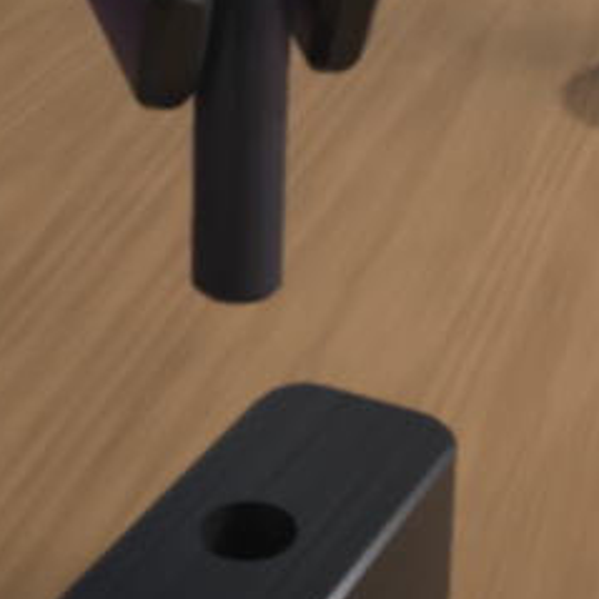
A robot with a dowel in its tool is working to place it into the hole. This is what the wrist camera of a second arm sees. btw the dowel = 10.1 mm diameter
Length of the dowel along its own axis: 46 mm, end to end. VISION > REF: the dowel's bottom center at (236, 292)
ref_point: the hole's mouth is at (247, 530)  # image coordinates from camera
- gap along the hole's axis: 30.6 mm
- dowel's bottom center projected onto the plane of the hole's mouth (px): (241, 519)

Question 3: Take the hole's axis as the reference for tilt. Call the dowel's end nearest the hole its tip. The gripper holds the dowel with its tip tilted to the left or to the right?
The tip is tilted to the left.
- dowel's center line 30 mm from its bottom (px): (242, 20)

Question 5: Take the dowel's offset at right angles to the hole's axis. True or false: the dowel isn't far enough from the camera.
False

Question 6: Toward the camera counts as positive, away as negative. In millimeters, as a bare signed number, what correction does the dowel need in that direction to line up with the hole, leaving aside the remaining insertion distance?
2.2
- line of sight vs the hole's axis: 53°

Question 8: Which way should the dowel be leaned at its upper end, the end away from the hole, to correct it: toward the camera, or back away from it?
Toward the camera

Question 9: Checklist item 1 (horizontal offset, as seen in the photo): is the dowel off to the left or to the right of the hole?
Left

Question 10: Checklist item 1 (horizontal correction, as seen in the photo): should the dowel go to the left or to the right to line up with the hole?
Right
